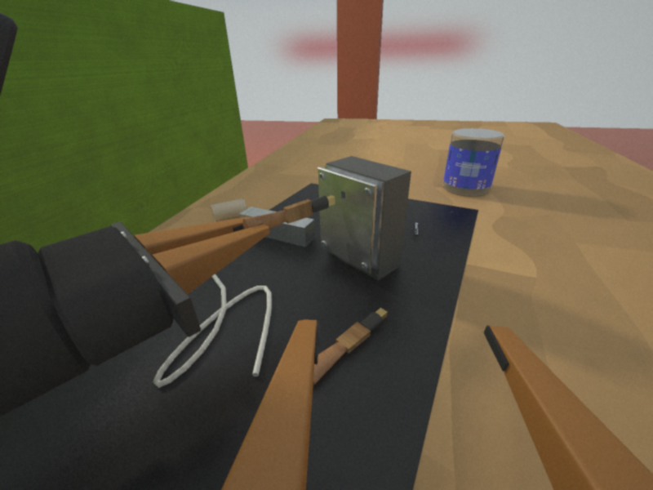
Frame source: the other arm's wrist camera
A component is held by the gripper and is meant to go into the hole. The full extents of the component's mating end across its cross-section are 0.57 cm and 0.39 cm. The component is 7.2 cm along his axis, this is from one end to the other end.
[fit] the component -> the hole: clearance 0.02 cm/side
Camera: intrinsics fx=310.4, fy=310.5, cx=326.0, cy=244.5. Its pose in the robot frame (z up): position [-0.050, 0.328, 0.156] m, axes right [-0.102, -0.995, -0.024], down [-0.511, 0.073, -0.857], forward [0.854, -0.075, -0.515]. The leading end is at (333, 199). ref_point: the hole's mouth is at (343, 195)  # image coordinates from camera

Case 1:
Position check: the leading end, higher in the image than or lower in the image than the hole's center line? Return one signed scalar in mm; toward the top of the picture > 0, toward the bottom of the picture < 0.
0
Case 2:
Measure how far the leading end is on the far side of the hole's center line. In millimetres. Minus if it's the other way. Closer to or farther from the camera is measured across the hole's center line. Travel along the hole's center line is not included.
4
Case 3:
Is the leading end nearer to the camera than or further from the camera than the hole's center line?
further
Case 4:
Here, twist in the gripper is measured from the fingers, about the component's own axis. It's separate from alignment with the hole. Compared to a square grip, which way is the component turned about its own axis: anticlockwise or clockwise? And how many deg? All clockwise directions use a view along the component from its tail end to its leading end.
Unclear from this view: somewhere between 24° clockwise and 23° anticlockwise. I'd look again from closer, or from another side.
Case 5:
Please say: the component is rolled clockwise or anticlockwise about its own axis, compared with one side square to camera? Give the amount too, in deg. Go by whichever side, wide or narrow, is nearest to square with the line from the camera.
Unclear from this view: probably between 62° clockwise and 15° clockwise. I'd look again from closer, or from another side.
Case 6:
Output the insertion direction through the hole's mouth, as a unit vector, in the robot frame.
[0.59, -0.81, 0.00]
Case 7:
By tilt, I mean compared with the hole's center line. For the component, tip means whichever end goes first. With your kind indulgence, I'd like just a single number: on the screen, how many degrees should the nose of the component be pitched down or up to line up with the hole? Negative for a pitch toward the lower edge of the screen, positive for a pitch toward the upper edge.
+2°
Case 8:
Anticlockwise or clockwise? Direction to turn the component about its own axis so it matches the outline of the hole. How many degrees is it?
Hard to tell from this view: somewhere between 19° clockwise and 27° anticlockwise. A closer look or another angle would help.
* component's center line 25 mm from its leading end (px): (306, 208)
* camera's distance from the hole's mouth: 23.5 cm
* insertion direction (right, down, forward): [0.74, -0.36, 0.57]
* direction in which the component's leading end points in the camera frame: [0.77, -0.34, 0.54]
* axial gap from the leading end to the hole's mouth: 7 mm
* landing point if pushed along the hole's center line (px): (340, 197)
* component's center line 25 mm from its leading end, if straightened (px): (307, 209)
